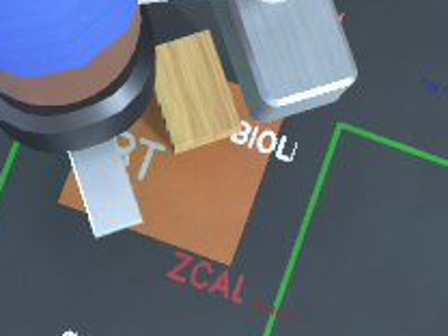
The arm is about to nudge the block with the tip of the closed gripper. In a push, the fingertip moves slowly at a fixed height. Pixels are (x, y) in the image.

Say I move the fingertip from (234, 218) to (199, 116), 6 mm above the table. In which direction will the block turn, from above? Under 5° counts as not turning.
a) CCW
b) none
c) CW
b
